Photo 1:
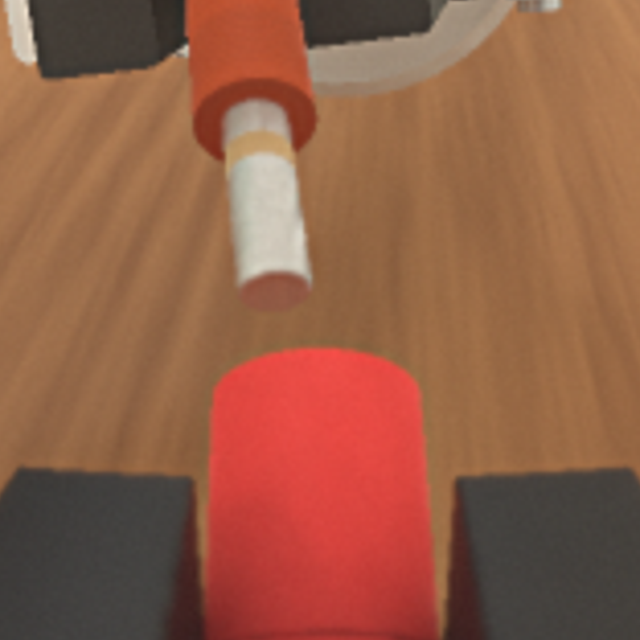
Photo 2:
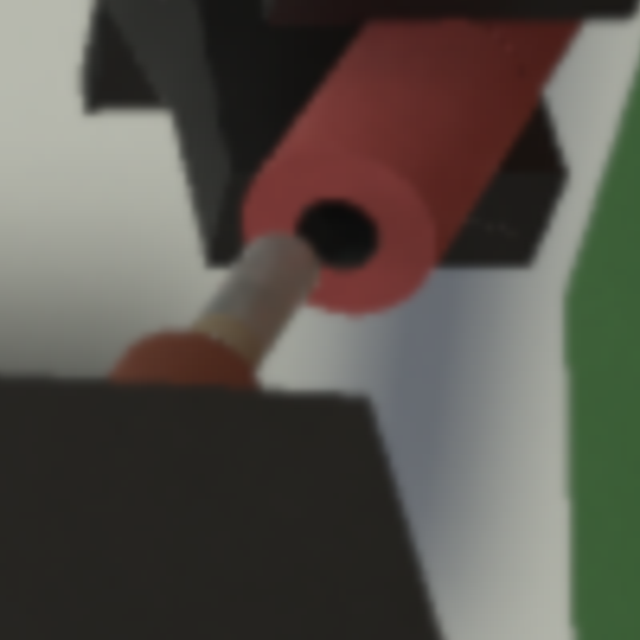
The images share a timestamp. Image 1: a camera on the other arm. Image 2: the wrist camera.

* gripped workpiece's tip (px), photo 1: (275, 291)
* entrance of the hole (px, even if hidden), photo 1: (316, 403)
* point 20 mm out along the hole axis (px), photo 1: (311, 112)
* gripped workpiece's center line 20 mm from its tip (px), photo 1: (245, 39)
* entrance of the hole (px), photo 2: (337, 234)
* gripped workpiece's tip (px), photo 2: (281, 266)
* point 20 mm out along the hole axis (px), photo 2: (176, 476)
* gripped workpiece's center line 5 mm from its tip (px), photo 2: (245, 317)
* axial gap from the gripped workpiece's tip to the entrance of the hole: 6 mm
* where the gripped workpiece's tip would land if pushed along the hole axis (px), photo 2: (328, 197)
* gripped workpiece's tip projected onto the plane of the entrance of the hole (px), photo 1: (274, 393)
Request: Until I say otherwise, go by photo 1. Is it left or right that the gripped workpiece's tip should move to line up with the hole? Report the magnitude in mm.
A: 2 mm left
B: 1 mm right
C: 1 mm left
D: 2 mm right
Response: D
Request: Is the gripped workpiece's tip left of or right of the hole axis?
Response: left
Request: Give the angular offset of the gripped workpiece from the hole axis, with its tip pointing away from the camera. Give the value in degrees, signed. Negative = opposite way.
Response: -1.1
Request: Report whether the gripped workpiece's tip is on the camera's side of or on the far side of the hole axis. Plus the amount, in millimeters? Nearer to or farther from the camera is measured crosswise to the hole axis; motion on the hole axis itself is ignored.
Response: camera's side, 1 mm
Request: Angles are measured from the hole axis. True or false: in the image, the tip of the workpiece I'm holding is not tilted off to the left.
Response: True
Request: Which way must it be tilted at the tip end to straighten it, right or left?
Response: left
